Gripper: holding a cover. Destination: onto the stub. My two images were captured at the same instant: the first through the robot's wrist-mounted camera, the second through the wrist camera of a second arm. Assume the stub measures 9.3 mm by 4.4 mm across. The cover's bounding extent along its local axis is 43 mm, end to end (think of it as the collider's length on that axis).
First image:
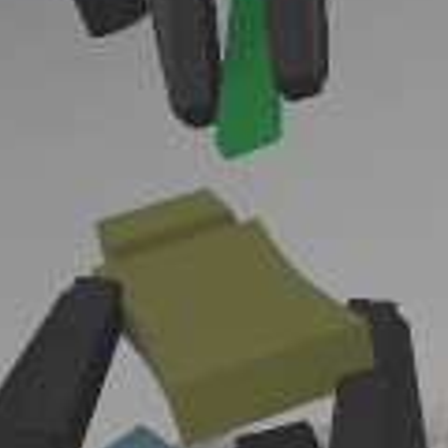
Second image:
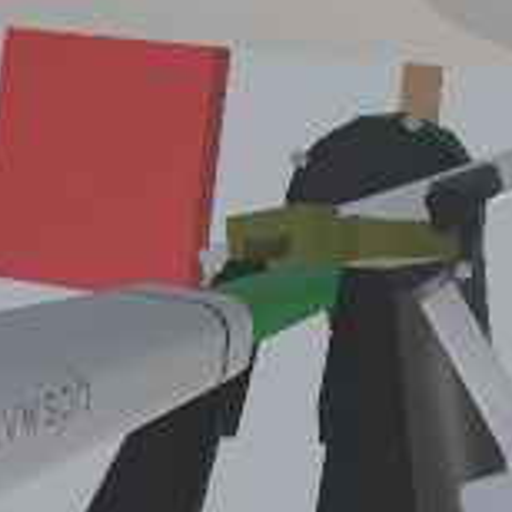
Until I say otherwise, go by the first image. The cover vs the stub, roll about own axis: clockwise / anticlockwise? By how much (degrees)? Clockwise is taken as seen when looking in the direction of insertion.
15.1° clockwise

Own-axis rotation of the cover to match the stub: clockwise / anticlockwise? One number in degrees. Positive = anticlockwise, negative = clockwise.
15.1

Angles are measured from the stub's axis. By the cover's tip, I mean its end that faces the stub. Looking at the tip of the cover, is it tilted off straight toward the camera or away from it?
Away

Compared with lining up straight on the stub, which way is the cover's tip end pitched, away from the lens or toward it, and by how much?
Away from the lens, 12.2°

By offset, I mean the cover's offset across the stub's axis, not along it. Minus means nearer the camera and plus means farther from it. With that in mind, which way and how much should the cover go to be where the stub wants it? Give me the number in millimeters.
-9.0 mm

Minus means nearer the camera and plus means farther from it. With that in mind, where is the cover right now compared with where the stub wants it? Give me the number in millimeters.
+9.0 mm

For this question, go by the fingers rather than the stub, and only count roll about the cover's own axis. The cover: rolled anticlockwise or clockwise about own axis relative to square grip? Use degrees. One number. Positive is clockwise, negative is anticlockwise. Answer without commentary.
-12.6
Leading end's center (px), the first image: (161, 242)
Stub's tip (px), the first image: (248, 138)
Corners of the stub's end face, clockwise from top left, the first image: (212, 137), (271, 114), (284, 139), (225, 161)
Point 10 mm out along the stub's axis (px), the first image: (246, 171)
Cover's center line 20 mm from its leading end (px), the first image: (207, 300)
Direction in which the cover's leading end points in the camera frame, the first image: [-0.44, -0.14, 0.89]
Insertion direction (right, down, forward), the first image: [-0.08, -0.31, 0.95]
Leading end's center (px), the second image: (266, 246)
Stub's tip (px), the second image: (326, 279)
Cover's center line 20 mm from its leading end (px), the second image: (337, 246)
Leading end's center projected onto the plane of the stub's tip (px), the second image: (238, 251)
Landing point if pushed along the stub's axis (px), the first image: (170, 184)

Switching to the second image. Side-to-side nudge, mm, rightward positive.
13.2 mm
